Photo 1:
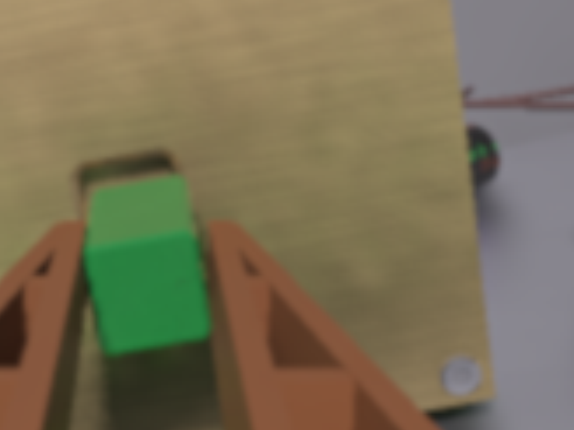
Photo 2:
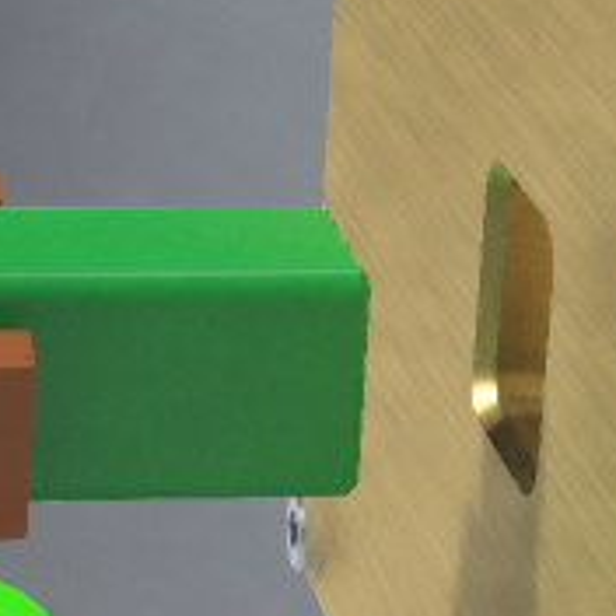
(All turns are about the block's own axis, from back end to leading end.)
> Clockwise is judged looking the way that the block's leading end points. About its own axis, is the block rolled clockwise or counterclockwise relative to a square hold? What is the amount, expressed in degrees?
Counterclockwise, 10°
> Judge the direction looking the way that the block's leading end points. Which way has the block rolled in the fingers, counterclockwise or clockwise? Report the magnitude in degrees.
Counterclockwise, 10°
